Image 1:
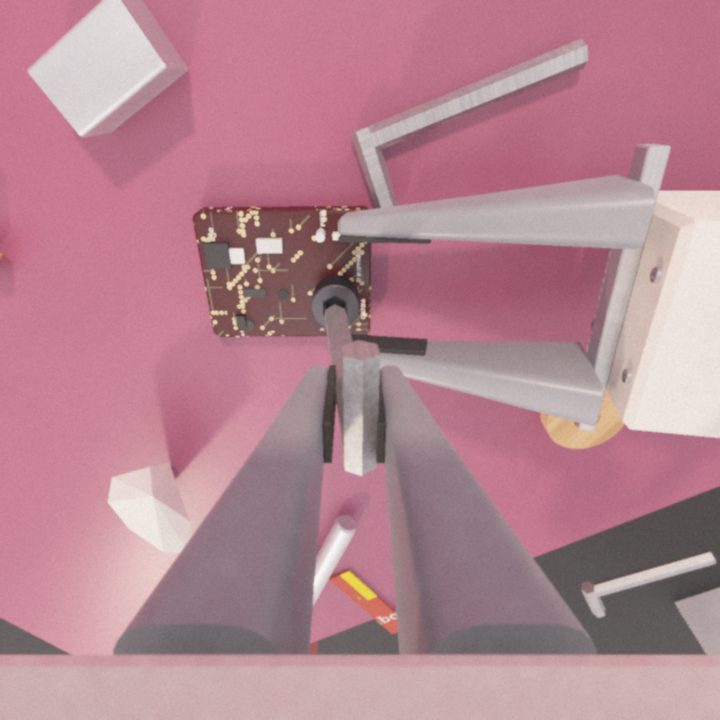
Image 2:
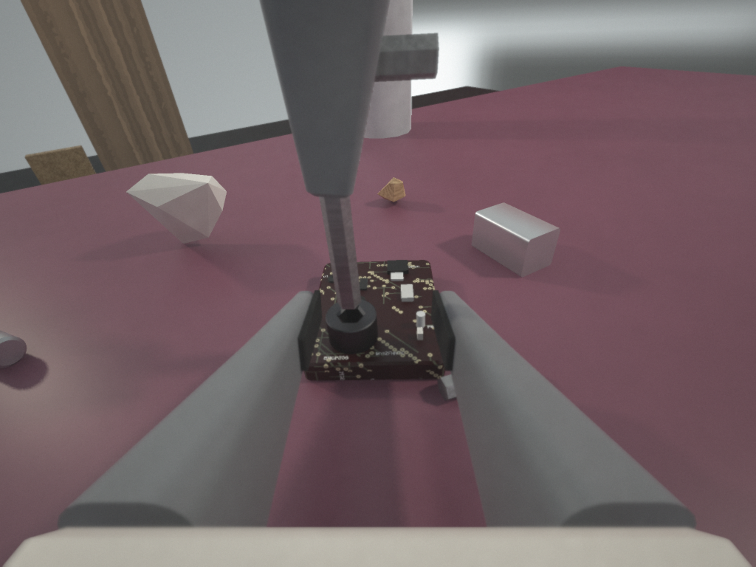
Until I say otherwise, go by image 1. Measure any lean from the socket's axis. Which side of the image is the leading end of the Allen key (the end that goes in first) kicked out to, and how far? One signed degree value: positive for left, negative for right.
6°
